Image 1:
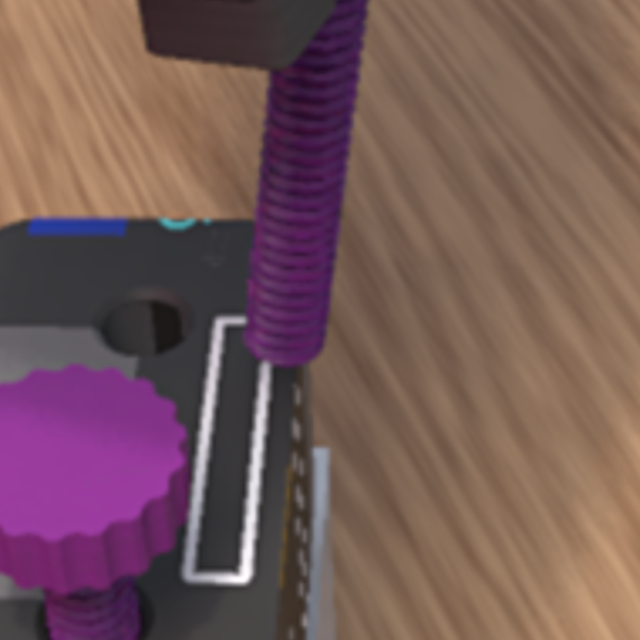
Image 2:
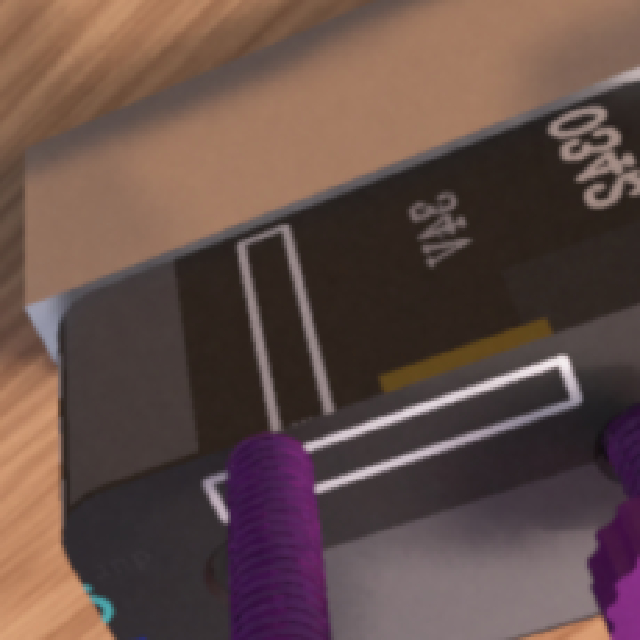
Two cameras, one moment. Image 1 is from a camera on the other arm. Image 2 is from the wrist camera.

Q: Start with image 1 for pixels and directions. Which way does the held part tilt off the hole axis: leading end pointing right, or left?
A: left

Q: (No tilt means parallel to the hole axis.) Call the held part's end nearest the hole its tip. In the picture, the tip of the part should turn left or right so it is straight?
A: right

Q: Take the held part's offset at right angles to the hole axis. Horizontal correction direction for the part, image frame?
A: left

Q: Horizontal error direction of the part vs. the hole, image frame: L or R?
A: R

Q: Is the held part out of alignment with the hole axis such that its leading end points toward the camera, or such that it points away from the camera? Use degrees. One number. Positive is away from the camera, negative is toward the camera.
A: -1

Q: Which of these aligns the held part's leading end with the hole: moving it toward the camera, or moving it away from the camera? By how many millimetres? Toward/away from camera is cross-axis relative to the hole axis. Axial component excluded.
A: away, 8.2 mm

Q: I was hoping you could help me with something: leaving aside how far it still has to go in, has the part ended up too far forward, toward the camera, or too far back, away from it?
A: forward

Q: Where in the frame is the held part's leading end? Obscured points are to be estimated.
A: (284, 341)

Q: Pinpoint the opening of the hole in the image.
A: (143, 321)

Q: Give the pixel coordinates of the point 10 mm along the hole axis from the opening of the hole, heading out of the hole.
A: (134, 244)

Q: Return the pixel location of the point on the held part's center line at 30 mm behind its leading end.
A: (313, 78)

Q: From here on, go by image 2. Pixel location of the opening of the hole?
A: (257, 572)

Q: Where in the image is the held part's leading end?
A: (269, 466)

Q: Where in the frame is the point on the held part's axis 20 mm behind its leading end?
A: (278, 603)

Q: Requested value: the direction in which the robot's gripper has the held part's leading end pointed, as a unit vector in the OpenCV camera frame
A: [0.13, -0.53, 0.84]

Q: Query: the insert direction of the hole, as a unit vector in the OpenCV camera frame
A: [0.04, -0.60, 0.80]

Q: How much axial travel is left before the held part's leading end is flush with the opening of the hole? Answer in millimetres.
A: 3.2 mm

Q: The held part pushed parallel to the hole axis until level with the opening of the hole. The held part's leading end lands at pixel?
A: (265, 445)

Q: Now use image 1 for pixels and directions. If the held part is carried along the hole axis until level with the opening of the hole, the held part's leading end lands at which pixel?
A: (285, 366)
